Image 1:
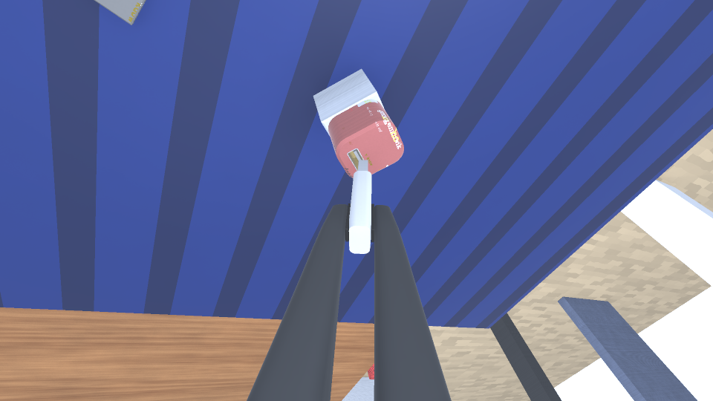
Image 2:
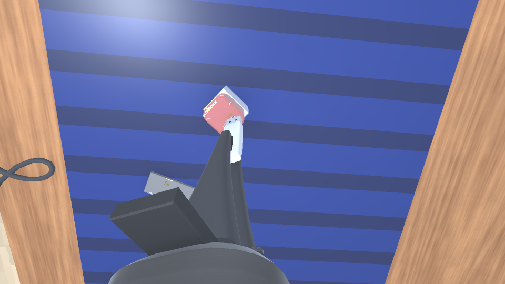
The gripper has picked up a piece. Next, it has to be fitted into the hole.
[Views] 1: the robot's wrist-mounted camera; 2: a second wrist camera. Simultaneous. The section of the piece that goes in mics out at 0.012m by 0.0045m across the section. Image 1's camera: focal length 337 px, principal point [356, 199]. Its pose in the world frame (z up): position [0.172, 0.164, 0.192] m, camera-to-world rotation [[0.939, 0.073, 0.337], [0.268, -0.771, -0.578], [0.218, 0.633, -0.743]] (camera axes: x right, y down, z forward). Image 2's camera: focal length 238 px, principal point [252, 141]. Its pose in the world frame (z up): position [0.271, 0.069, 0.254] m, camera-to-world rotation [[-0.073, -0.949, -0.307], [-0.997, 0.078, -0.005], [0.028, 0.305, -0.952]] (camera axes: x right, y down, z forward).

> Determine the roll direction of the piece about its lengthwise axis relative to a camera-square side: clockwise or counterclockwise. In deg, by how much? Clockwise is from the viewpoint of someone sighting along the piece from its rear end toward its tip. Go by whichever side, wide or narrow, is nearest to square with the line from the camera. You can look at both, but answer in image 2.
27° counterclockwise
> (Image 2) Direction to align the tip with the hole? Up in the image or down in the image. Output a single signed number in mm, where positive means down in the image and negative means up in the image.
4
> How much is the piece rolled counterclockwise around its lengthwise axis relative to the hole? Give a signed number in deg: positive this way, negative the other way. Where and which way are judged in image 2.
-25
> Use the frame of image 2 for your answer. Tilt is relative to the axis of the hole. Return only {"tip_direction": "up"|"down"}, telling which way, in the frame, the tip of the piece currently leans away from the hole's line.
{"tip_direction": "up"}
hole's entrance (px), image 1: [357, 160]
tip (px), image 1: [363, 170]
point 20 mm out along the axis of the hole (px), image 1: [367, 185]
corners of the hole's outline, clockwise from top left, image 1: [347, 153], [356, 148], [367, 167], [358, 171]
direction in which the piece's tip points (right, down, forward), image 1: [0.04, -0.56, 0.83]
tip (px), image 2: [234, 119]
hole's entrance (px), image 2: [230, 123]
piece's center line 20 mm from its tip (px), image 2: [233, 132]
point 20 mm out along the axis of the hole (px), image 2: [228, 129]
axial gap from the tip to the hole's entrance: 3 mm
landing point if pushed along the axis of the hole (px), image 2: [234, 119]
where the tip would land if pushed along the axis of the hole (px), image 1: [361, 167]
